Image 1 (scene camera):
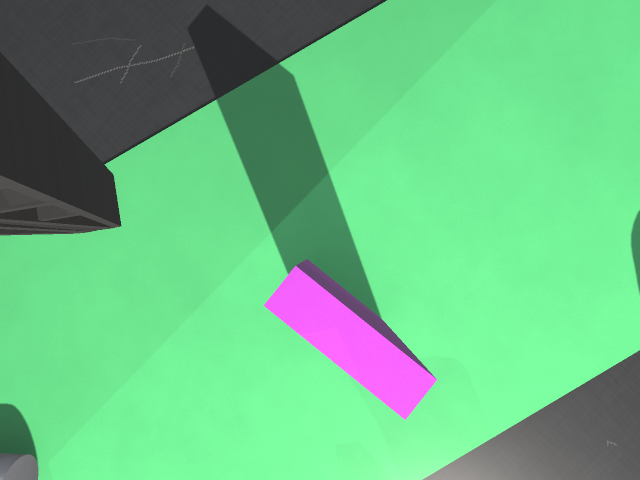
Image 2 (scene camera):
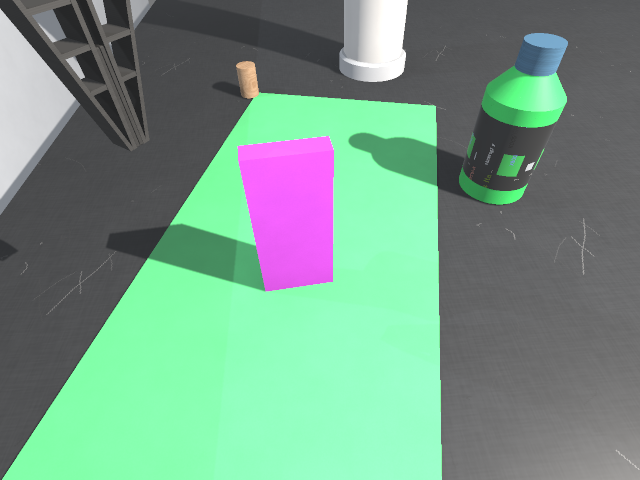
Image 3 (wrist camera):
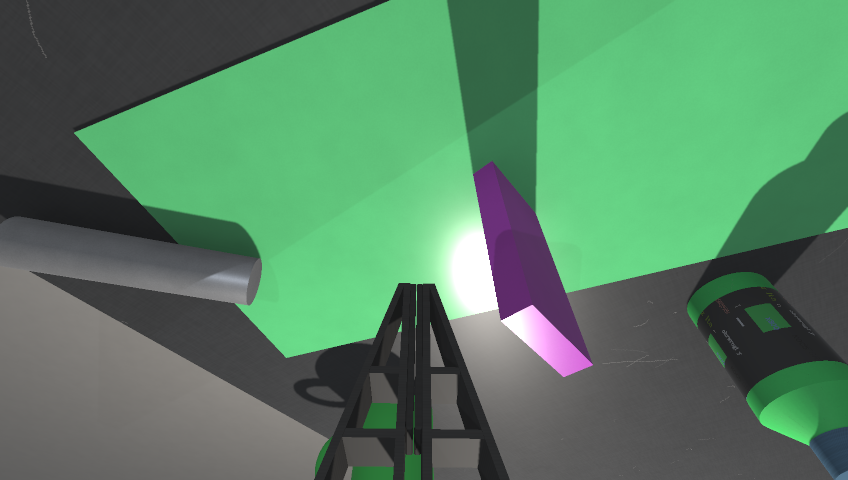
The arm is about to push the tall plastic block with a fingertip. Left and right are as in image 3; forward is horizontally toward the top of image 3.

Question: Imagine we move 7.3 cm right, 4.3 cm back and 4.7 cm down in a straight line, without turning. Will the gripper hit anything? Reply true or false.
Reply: true
